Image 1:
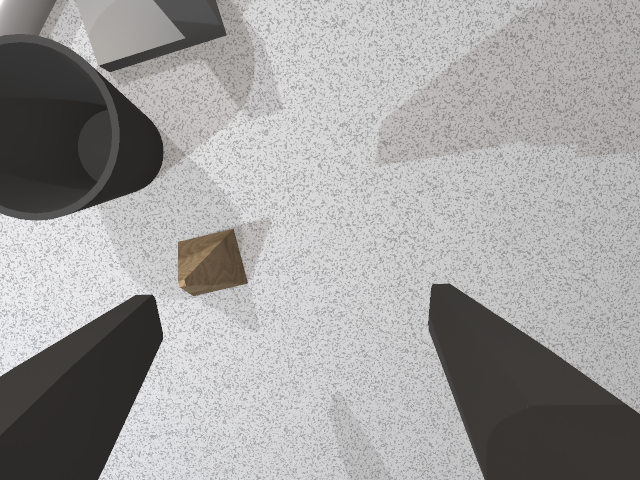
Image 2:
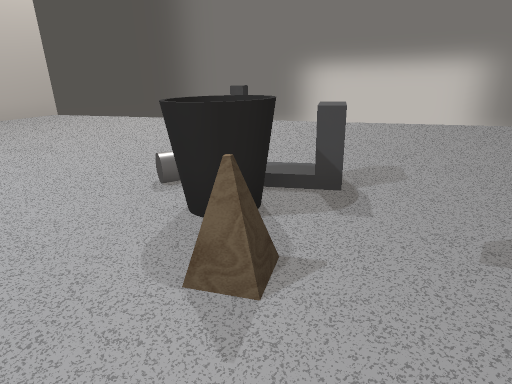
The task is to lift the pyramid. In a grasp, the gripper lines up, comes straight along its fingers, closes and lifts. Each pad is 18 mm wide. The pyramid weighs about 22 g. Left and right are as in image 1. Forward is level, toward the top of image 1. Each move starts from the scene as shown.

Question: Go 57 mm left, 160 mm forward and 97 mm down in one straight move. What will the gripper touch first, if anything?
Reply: The cup

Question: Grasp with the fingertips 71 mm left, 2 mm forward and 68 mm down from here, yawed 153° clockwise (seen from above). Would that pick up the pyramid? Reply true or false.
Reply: false

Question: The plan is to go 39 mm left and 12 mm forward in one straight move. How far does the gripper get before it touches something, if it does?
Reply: All the way

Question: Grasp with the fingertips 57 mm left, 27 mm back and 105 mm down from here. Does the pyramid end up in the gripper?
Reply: No

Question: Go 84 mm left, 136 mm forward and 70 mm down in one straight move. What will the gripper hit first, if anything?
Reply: The cup

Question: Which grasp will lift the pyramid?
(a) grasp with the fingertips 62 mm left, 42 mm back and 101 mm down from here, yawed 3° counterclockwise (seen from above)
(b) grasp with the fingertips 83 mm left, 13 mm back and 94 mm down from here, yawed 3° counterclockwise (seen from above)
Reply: (b)

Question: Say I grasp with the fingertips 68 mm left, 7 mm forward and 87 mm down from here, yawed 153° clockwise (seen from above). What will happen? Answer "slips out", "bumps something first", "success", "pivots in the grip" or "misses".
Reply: slips out

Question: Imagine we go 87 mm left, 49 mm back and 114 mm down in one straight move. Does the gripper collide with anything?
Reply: No.

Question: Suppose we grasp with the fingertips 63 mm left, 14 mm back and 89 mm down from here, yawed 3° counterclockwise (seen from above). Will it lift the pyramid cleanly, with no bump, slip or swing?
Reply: Yes.

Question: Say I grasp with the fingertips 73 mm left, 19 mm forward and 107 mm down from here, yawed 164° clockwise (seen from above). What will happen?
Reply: A finger hits the cup on the way in.
